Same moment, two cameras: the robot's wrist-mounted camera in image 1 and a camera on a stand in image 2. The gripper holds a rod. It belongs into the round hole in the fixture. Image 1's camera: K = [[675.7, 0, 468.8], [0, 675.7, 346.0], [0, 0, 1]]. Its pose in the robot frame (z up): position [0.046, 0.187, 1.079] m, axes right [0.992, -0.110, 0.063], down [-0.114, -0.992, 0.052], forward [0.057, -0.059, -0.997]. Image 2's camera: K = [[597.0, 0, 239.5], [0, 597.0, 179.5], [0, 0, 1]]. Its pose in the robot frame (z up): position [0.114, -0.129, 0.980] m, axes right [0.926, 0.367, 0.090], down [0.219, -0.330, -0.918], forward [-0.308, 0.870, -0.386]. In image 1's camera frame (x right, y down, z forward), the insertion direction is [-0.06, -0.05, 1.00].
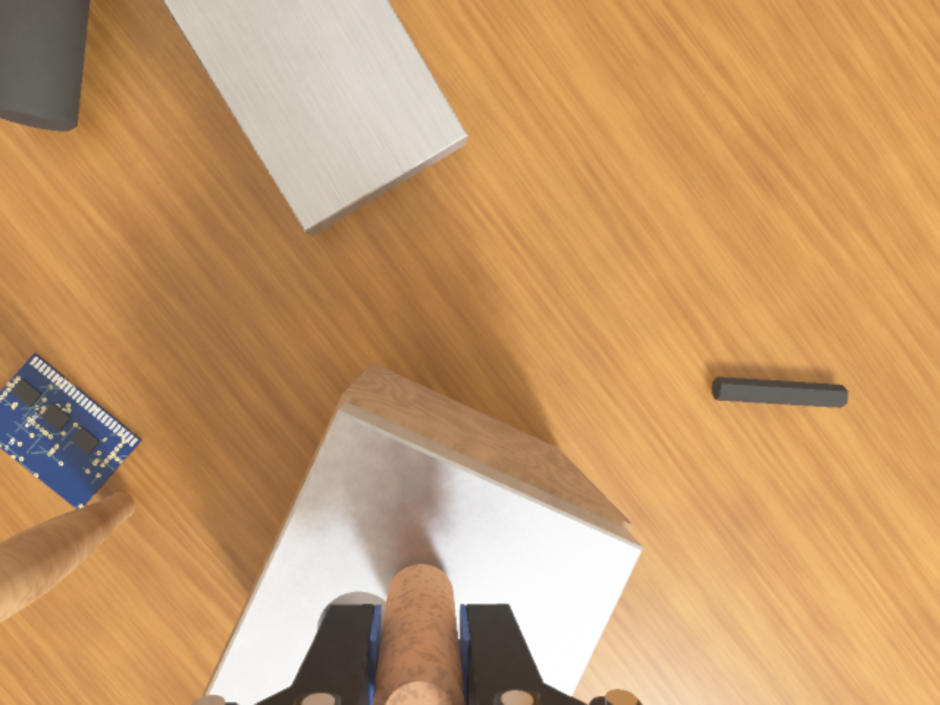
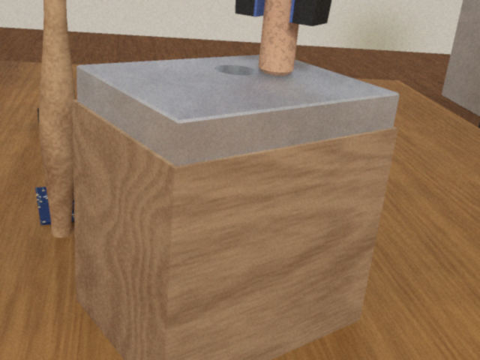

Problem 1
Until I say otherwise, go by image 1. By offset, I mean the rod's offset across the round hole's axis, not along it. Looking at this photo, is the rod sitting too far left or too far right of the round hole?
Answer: It's sitting too far right.
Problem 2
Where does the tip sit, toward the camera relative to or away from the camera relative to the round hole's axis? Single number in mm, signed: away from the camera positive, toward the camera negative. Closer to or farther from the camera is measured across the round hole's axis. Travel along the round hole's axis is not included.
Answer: -11
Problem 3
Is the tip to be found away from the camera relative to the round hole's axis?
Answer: No
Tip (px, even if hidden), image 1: (420, 593)
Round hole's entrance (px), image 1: (358, 631)
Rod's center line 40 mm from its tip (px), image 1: (419, 688)
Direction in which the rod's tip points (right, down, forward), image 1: [-0.06, -0.05, 1.00]
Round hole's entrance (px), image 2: (236, 70)
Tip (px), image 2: (275, 72)
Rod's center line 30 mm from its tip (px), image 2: (283, 2)
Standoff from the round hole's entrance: 0 mm
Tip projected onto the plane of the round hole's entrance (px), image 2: (275, 73)
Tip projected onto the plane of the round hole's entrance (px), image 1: (420, 593)
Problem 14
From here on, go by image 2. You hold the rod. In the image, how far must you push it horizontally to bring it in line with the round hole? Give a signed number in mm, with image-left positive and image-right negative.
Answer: +17 mm
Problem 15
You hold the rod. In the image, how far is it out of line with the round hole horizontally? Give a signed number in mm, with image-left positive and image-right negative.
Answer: -17 mm
